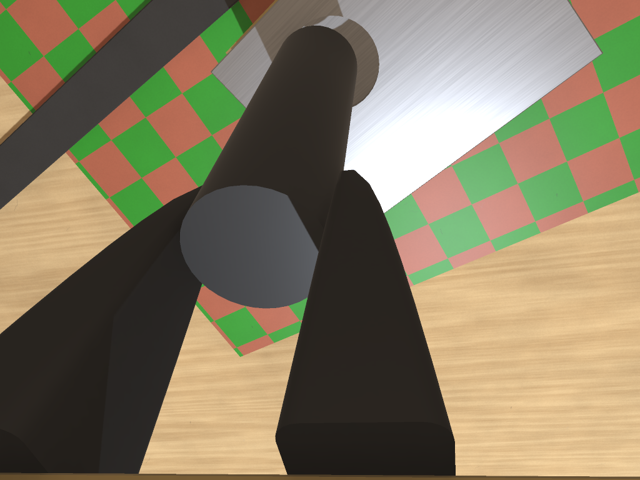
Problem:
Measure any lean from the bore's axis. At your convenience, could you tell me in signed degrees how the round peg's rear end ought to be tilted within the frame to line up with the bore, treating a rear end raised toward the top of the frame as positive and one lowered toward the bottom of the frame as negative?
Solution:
+5.4°
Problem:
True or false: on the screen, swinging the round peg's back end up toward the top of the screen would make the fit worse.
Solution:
False
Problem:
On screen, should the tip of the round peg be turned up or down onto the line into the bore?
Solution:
down
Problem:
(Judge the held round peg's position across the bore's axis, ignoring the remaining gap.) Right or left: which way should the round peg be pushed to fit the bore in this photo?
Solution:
It should be pushed to the right.
